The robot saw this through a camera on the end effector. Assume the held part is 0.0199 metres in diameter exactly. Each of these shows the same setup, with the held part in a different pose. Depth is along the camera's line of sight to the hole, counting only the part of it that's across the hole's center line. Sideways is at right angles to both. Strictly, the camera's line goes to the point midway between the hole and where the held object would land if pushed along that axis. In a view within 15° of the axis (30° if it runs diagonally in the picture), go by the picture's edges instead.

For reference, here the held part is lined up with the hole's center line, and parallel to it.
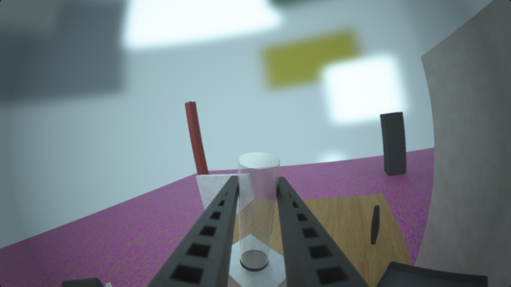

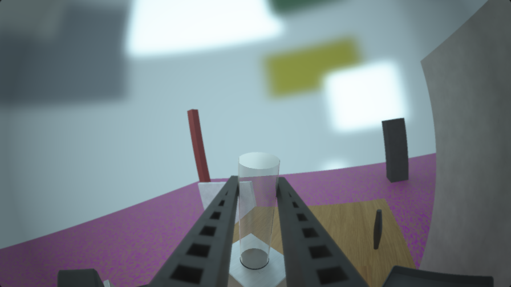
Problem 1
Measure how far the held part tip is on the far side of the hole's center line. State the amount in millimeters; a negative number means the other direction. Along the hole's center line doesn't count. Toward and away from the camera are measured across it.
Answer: 0

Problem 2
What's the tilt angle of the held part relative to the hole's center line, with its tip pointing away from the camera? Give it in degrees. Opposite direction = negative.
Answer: 3
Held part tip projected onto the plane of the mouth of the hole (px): [254, 258]

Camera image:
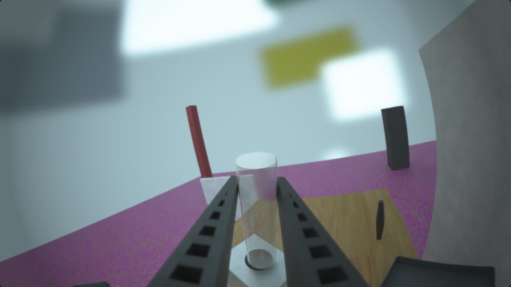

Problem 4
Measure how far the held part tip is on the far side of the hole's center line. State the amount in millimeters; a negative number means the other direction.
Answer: -2

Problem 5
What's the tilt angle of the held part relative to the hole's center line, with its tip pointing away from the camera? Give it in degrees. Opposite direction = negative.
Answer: 0
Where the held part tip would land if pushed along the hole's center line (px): [261, 261]

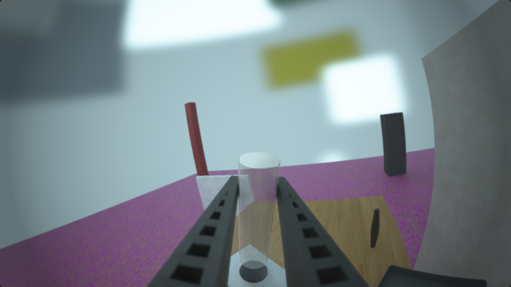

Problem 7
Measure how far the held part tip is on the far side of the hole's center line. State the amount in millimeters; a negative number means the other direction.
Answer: 5

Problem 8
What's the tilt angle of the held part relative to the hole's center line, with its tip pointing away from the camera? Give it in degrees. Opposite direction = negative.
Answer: 0
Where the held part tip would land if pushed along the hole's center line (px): [253, 265]

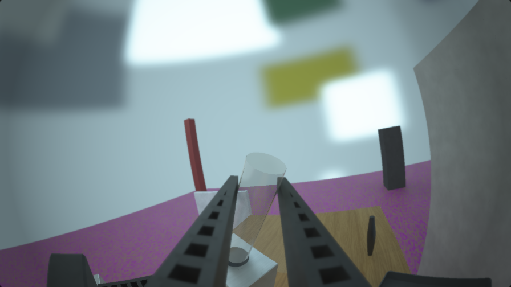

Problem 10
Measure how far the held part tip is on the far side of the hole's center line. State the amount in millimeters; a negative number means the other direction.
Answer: 0

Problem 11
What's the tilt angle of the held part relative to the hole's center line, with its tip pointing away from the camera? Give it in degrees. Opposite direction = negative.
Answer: 11
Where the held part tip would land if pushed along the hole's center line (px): [235, 256]

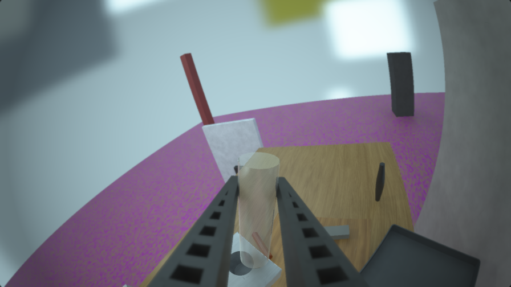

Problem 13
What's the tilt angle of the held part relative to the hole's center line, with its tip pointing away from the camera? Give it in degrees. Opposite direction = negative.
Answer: -16
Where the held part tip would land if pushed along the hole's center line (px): [255, 261]

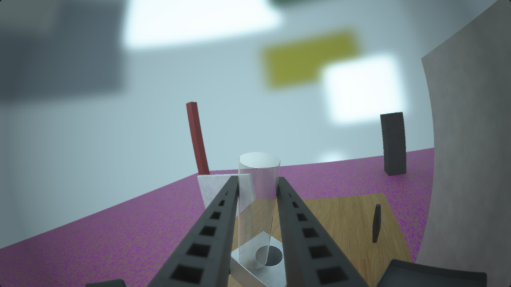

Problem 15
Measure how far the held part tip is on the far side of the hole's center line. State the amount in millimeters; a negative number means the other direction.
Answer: -9

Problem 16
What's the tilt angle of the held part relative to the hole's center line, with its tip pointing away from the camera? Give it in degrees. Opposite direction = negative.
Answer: -1
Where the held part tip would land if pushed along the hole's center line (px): [252, 263]

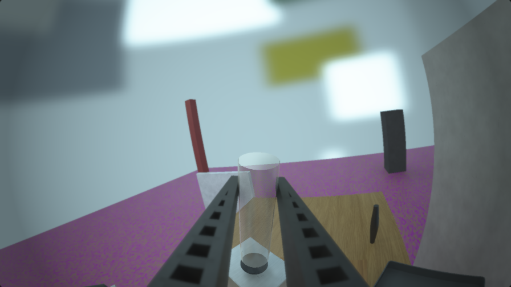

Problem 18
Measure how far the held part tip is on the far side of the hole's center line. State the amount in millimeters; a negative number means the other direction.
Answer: 0

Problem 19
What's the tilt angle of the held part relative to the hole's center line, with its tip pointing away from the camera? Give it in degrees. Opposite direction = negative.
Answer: 0
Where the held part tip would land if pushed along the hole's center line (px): [254, 263]
